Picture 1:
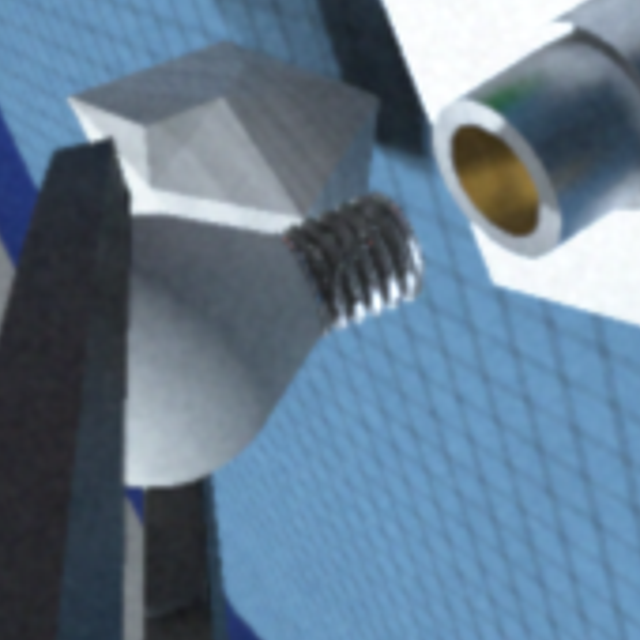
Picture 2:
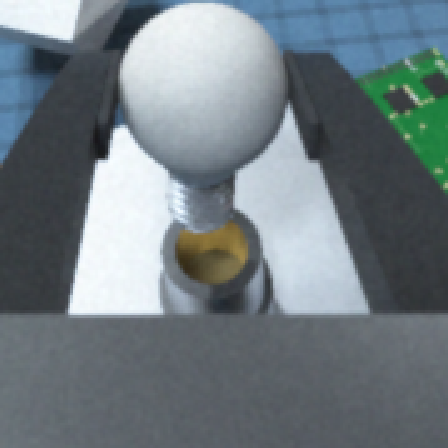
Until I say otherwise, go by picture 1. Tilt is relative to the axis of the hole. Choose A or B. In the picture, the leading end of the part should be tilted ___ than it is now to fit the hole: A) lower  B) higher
B
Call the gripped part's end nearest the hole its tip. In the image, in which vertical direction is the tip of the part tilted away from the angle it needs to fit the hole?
Down
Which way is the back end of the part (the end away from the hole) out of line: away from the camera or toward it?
Away from the camera
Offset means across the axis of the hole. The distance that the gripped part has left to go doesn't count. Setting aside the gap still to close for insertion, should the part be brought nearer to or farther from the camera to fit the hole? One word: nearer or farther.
nearer
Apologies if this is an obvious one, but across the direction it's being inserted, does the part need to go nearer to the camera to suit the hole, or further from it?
nearer
